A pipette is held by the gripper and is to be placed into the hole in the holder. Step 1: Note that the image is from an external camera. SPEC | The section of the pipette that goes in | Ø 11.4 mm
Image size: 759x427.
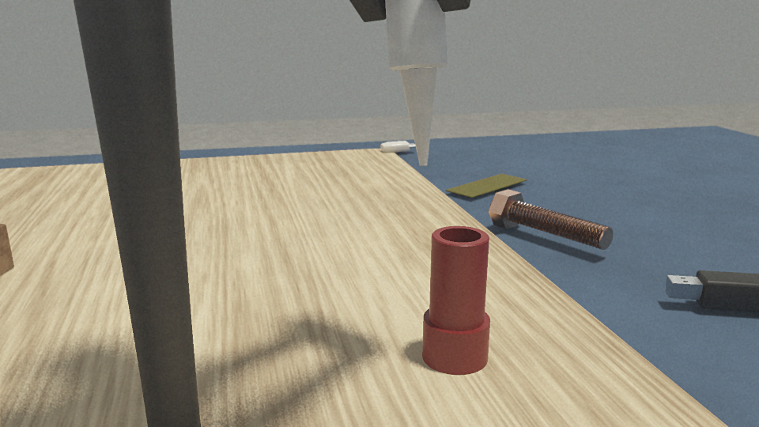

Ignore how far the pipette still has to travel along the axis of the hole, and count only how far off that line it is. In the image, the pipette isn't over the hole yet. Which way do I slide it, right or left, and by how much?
Right, 12 mm

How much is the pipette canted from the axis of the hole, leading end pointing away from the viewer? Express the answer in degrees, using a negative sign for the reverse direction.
-7.6

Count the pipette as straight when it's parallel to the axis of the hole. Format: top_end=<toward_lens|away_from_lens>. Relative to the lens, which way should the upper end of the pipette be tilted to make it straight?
top_end=toward_lens

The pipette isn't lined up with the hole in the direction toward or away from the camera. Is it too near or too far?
Too near

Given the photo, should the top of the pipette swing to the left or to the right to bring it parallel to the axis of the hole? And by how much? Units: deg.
4.6° right

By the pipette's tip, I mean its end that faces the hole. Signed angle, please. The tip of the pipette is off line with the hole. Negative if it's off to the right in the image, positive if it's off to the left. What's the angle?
-4.6°

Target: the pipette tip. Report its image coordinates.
(423, 165)

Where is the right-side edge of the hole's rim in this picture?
(481, 235)

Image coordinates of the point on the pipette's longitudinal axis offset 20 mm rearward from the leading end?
(420, 99)

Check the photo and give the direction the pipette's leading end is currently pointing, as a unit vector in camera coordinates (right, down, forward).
[0.07, 0.98, 0.18]

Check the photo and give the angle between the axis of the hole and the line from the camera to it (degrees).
69.9

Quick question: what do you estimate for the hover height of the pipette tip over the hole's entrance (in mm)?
24

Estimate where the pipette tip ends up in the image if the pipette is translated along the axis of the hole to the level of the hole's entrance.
(421, 238)

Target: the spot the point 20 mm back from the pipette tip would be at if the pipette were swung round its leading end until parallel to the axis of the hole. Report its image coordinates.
(425, 100)

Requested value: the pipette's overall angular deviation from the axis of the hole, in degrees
8.9
